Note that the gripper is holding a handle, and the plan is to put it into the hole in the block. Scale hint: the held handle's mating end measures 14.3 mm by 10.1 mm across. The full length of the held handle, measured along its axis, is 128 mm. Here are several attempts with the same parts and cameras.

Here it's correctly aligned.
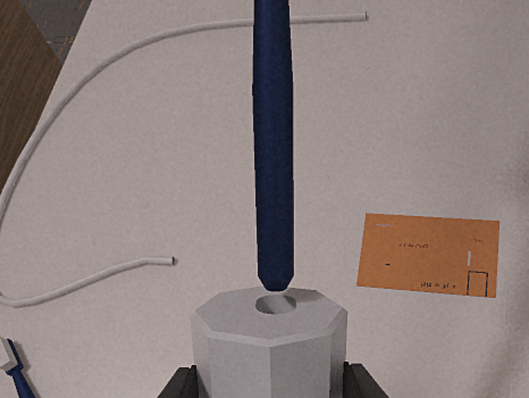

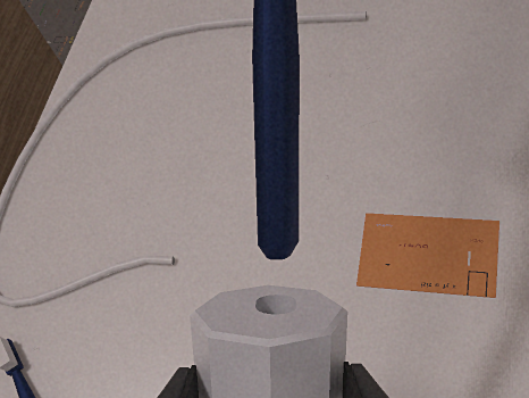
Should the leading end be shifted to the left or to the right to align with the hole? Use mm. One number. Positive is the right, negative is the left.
-1.0
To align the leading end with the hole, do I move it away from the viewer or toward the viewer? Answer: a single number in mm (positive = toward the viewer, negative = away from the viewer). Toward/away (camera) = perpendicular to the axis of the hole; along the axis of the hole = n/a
5.3
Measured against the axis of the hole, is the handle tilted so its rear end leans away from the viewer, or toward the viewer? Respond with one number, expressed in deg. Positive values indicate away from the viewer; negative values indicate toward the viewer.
0.0
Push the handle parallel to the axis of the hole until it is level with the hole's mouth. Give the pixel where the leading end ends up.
[279, 297]
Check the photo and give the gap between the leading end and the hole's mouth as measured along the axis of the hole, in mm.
12.9 mm

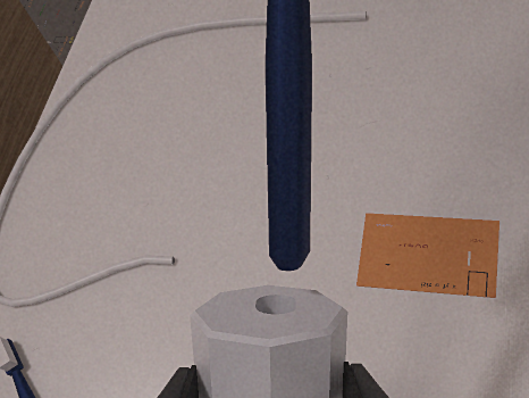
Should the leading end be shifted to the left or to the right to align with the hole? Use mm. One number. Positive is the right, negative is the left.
-4.1
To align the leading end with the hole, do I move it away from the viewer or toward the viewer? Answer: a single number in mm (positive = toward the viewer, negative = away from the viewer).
1.5
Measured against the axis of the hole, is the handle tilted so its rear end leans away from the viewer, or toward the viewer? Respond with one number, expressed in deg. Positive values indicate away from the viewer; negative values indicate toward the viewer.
0.0
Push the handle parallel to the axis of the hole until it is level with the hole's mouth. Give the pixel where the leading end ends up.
[290, 302]
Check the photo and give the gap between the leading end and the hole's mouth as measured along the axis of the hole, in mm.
10.8 mm

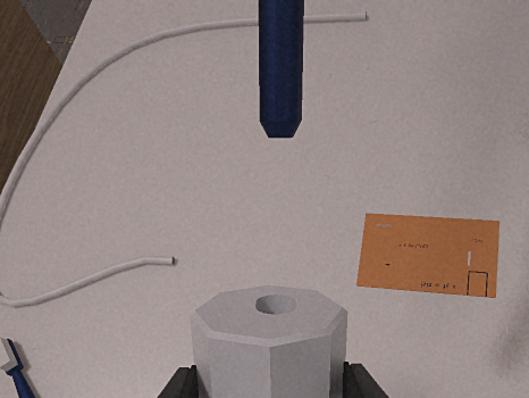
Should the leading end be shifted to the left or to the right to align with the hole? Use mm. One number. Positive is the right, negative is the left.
-1.9
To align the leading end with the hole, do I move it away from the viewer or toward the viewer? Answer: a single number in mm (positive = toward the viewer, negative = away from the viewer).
2.9
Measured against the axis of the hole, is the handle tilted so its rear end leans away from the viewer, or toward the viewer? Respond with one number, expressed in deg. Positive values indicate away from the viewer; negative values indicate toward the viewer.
0.5
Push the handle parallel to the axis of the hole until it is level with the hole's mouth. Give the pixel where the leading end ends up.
[282, 300]
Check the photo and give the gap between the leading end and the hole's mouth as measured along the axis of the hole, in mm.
45.3 mm

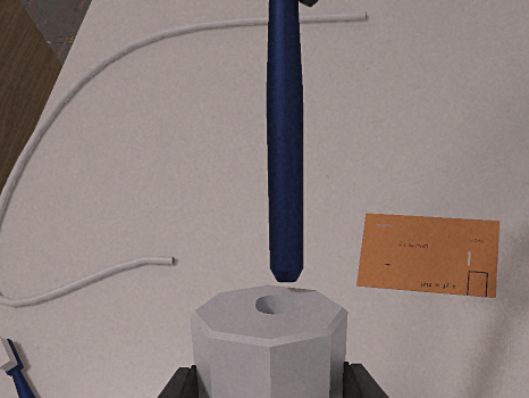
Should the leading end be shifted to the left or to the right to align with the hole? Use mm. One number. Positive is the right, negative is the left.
-3.2
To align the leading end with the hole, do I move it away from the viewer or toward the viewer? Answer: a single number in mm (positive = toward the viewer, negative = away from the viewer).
9.0
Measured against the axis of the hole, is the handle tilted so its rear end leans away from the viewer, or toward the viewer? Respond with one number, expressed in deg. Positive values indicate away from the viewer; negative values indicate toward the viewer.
7.5
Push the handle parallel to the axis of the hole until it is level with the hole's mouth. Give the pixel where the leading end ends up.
[286, 293]
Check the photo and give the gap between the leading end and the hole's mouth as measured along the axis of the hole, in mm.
4.3 mm

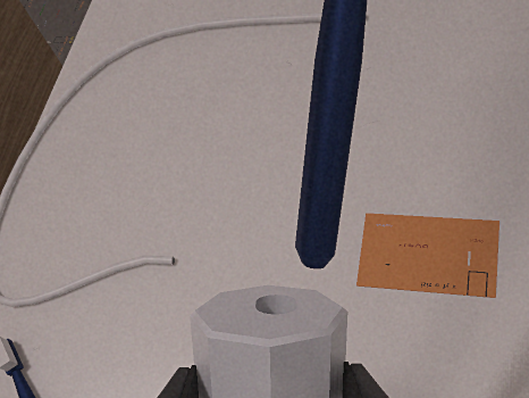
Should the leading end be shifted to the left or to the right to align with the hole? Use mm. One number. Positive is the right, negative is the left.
-10.6
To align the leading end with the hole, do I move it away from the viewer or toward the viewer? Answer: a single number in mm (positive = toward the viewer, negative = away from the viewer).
0.8
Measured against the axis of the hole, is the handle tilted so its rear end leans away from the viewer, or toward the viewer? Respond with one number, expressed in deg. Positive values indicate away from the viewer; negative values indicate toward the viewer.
-1.3
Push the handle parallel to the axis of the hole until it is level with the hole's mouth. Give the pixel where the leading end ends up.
[312, 302]
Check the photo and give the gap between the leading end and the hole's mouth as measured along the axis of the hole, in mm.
11.8 mm

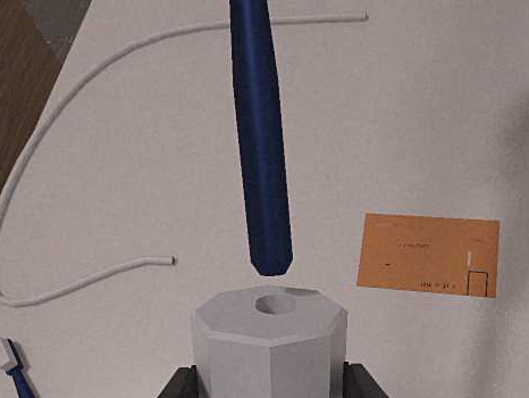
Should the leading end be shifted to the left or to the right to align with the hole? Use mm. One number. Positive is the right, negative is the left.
0.8
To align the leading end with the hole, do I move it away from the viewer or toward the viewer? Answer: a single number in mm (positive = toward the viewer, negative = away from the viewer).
1.7
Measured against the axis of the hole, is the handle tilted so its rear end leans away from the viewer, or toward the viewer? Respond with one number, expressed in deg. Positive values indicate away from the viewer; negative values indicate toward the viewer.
10.9
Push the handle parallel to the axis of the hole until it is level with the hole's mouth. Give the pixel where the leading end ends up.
[273, 302]
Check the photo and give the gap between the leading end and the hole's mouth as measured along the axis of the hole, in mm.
8.5 mm

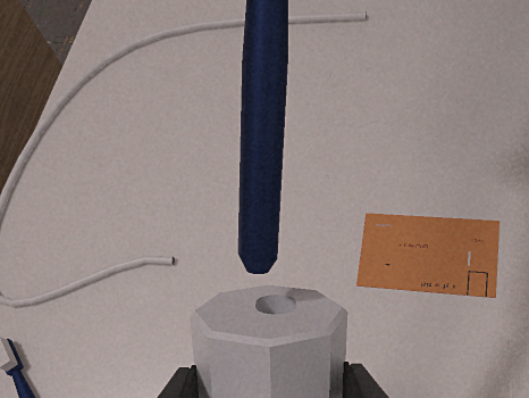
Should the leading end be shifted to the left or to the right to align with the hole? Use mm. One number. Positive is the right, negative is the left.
5.2
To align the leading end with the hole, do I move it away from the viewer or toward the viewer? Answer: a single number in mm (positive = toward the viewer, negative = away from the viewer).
-4.8
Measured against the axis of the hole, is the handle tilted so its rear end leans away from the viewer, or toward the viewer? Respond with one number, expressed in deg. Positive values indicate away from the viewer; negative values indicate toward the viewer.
0.0
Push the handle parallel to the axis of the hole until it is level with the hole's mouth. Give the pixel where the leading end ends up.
[258, 310]
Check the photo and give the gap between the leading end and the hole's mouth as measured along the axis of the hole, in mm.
12.0 mm
